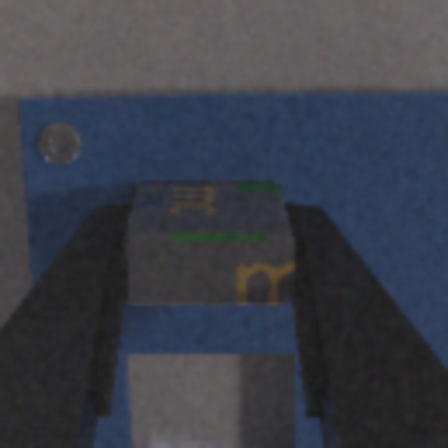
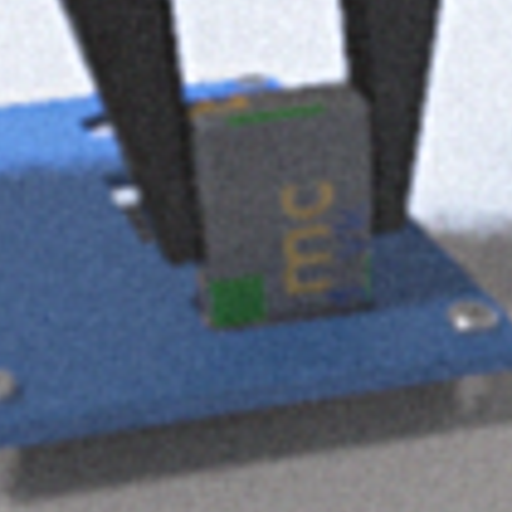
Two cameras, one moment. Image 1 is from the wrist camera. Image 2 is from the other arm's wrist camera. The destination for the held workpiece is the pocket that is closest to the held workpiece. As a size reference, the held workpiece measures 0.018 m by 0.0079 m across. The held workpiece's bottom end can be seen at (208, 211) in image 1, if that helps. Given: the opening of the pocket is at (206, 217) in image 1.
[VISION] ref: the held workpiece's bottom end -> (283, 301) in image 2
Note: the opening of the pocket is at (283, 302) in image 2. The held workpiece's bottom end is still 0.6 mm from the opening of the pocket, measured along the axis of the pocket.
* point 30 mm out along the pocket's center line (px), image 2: (288, 46)
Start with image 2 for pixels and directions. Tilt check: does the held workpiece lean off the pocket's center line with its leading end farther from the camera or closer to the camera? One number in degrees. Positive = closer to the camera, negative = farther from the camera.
-1
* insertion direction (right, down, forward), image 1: [0.05, -0.29, 0.95]
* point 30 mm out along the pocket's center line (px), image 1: (189, 297)
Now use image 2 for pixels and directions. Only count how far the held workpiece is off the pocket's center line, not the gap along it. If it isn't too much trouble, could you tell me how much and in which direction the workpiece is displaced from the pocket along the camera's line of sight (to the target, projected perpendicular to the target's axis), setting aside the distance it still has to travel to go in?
1 mm toward the camera
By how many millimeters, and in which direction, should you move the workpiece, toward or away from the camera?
1 mm away from the camera
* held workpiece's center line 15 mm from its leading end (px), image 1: (208, 246)
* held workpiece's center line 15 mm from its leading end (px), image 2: (279, 178)
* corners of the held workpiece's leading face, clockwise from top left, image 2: (202, 300), (345, 276), (365, 303), (218, 329)
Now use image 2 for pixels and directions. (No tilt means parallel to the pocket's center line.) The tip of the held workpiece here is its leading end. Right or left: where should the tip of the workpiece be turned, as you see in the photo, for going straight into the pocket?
left
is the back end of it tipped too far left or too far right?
left
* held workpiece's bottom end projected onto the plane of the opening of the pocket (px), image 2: (283, 306)
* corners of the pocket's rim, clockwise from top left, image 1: (128, 181), (282, 180), (283, 252), (132, 253)
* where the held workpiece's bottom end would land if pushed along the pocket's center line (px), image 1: (208, 210)
